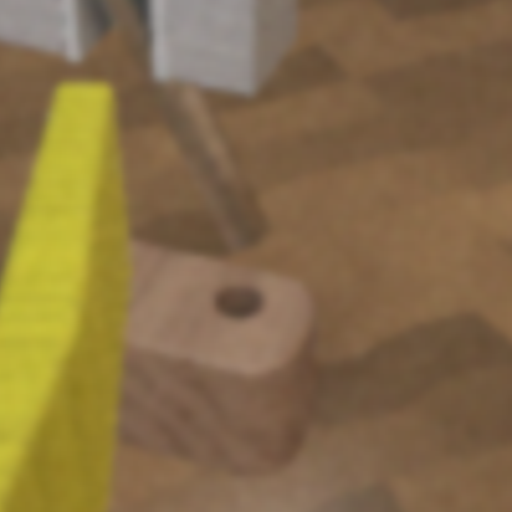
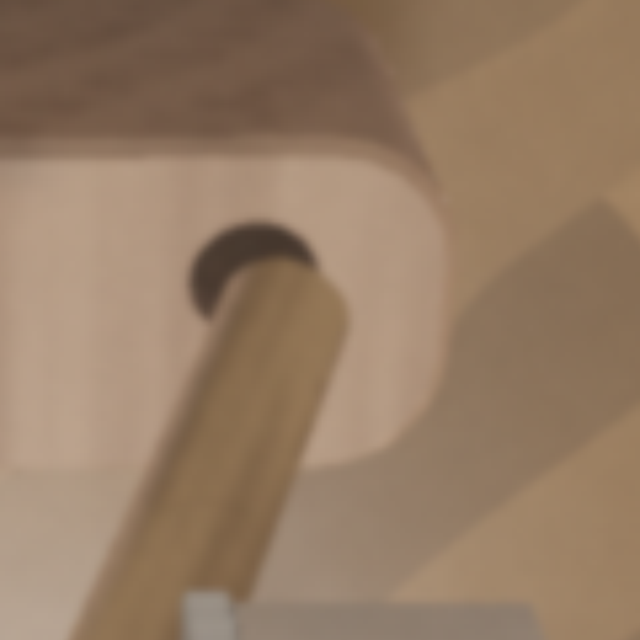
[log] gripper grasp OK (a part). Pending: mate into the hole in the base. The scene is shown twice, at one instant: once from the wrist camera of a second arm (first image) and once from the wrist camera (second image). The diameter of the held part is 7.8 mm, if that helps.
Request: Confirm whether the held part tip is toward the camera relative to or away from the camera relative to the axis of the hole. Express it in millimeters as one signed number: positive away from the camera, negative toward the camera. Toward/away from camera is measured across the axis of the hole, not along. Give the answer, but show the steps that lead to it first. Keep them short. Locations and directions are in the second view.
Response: The second view: tip at x=286, y=314, hole at x=254, y=280
The first view: tip at x=248, y=234, hole at x=239, y=302
Let g be the gap along the axis, d the offset away from the second view's camera, and s the offset to the right in the second view
s ≈ 1.4 mm
In the second view it looks 2.4 mm out along the axis: 0.48 g + 0.88 d - 0.01 s = 2.4
In the first view it looks 11.3 mm out along the axis: 0.74 g - 0.67 d - 0.08 s = 11.3
Solving: g = 12.0 mm, d = -3.8 mm
So: -3.8
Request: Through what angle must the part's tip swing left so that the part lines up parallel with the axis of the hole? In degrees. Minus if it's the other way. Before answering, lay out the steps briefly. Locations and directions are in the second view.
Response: Tip at x=286, y=314
20 mm back along its center line: x=201, y=521
If it were straight, that would be at x=333, y=495
The difference has a component of 134.8 px left
At about 18.99 px/mm, that's 134.8 / 18.99 = 7.1 mm
Its rear end leans asin(7.1 / 20) = 21° that way, so its tip points right
So: 21
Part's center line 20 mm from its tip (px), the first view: x=202, y=142
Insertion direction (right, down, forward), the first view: [-0.01, 0.76, 0.65]
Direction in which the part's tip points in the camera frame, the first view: [0.34, 0.72, 0.61]
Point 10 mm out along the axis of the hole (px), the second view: x=272, y=356
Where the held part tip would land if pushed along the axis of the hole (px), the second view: x=262, y=225
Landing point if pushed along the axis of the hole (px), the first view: x=249, y=287
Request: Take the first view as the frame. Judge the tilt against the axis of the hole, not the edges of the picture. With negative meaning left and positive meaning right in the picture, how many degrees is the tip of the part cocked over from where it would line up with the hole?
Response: 21°
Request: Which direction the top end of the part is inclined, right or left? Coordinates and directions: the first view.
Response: It is inclined to the left.
